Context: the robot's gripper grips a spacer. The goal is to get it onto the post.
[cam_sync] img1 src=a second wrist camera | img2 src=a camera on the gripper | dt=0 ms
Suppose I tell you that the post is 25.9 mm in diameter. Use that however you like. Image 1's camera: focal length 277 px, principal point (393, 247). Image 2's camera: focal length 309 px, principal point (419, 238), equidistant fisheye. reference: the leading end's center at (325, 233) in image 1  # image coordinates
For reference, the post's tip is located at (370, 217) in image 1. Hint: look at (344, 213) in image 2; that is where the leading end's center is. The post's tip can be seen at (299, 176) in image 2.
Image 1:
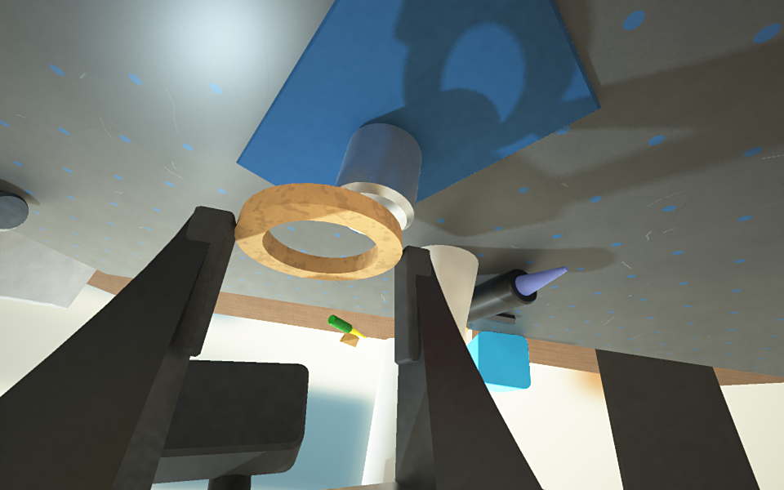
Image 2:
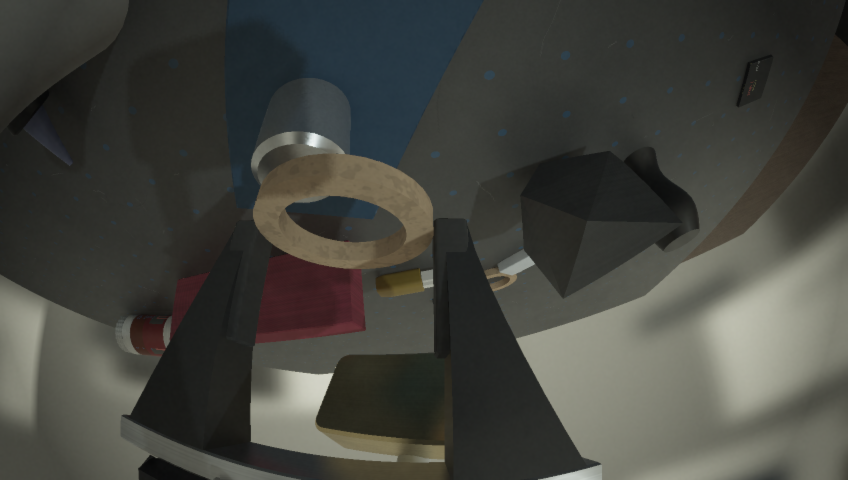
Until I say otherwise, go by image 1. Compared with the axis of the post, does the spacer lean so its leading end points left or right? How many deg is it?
Left, 8 degrees
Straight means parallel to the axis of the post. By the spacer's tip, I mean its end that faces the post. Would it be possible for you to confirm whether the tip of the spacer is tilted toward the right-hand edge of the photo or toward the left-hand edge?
It is tilted toward the left-hand edge.
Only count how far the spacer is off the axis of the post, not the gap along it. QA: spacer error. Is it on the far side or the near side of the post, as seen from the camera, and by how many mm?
Near side, 3.6 mm
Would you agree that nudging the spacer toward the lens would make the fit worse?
Yes
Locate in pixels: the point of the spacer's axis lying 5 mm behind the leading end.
(323, 250)
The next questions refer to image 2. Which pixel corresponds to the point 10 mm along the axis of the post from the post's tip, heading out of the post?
(295, 208)
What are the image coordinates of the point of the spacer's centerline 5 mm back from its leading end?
(341, 232)
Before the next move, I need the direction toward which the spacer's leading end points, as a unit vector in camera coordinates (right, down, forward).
[0.00, -0.88, 0.47]
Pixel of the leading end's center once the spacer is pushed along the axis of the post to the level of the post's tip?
(344, 176)
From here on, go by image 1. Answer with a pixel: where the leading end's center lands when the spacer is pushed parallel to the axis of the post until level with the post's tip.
(336, 199)
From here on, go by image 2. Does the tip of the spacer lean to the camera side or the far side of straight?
It leans to the camera side, by 4°.
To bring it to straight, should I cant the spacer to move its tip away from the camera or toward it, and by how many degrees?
Tip away from the camera, 4°
